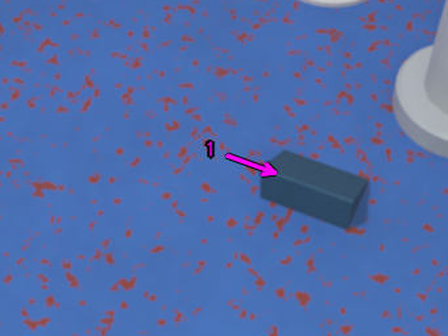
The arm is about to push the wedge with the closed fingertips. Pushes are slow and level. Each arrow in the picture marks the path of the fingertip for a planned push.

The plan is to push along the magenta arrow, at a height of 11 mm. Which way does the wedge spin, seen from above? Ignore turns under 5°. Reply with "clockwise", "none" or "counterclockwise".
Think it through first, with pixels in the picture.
The push goes from [227, 155] to [274, 172].
In the picture, it goes mostly right.
The center of mass is at [312, 186].
The push's line passes through the center of mass.
Pushing right, through the center of mass, slides it with almost no turn.
Answer: none
